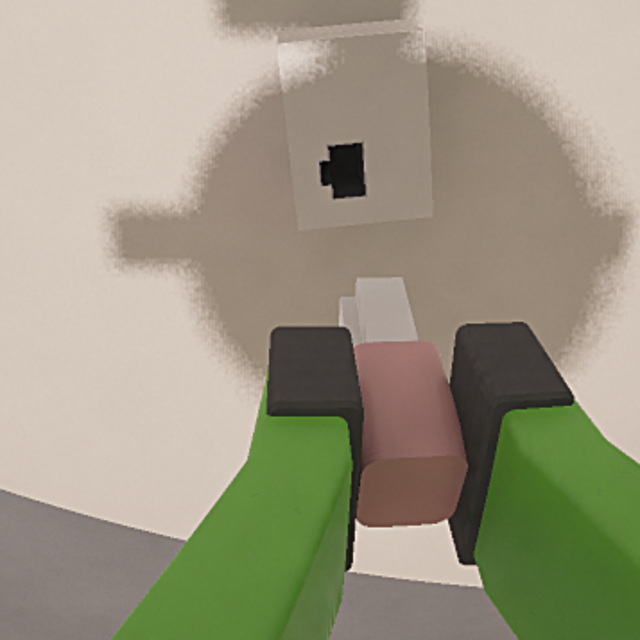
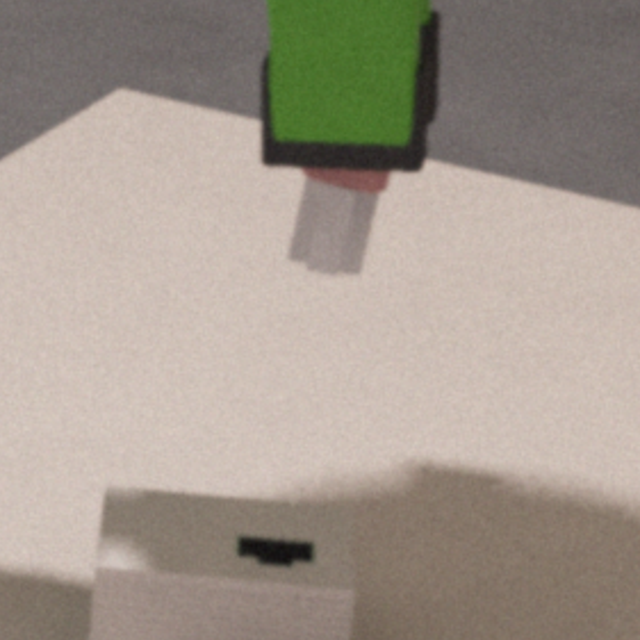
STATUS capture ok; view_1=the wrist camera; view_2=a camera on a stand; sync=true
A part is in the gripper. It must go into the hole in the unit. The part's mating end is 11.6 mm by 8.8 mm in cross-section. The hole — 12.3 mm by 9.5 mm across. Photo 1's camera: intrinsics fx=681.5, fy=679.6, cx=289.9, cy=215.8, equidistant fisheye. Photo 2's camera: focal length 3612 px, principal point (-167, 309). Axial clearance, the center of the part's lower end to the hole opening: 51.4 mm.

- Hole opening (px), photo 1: (347, 171)
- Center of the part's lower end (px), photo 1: (376, 308)
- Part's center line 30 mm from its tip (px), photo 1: (405, 466)
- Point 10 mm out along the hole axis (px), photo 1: (351, 187)
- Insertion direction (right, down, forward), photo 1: [-0.01, -0.40, 0.92]
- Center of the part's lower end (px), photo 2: (325, 261)
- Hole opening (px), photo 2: (275, 549)
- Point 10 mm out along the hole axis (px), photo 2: (281, 494)
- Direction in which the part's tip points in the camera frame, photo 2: [-0.15, 0.90, 0.41]
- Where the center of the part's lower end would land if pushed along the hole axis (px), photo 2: (295, 552)
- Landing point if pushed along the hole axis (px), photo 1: (347, 185)
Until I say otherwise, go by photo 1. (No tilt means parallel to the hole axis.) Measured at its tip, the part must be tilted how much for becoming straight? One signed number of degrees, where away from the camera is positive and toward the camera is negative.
+6°
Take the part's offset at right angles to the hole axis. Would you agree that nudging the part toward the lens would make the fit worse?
No
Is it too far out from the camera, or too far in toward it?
Too far out from the camera, 3 mm.
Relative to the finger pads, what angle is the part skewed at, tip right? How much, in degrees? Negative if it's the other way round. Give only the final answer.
-1
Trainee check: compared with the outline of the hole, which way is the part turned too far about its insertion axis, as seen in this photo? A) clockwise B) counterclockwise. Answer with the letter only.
A
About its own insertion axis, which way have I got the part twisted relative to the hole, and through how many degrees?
Clockwise, through 6 degrees.
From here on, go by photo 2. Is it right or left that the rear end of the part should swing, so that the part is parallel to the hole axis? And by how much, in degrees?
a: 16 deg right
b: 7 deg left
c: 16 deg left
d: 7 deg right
b
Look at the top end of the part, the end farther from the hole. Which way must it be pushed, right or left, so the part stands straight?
Left
